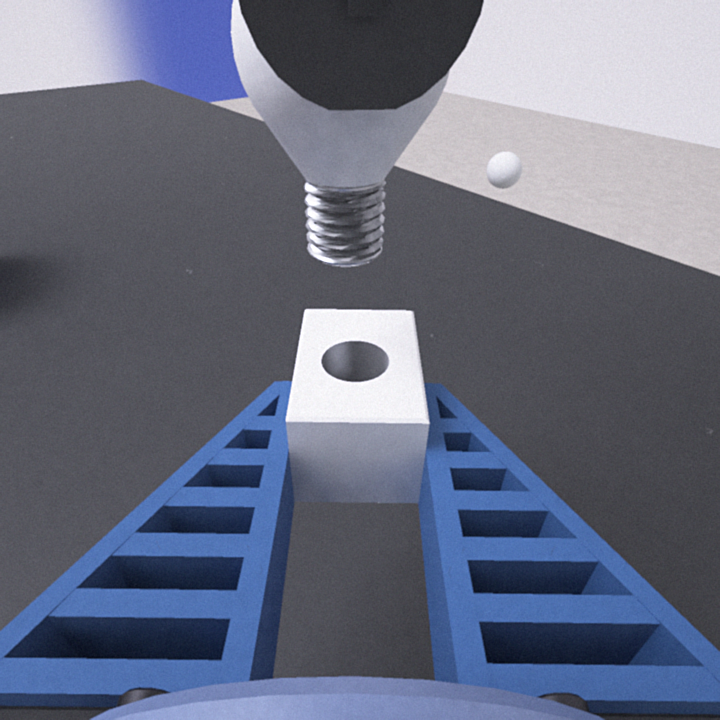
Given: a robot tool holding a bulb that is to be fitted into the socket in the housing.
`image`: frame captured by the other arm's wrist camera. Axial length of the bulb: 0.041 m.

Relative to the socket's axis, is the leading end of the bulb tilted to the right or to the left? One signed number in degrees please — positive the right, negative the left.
0
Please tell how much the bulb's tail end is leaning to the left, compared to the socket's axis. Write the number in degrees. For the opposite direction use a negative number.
0
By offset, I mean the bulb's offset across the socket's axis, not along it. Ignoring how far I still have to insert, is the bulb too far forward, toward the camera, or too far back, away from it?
It's too far back.
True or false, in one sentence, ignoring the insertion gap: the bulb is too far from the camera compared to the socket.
True, it is too far from the camera.
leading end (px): [345, 250]
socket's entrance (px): [355, 360]
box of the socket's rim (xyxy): [321, 340, 389, 382]
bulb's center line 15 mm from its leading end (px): [344, 151]
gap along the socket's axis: 21 mm
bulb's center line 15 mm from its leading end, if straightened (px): [344, 151]
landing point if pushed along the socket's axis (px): [345, 356]
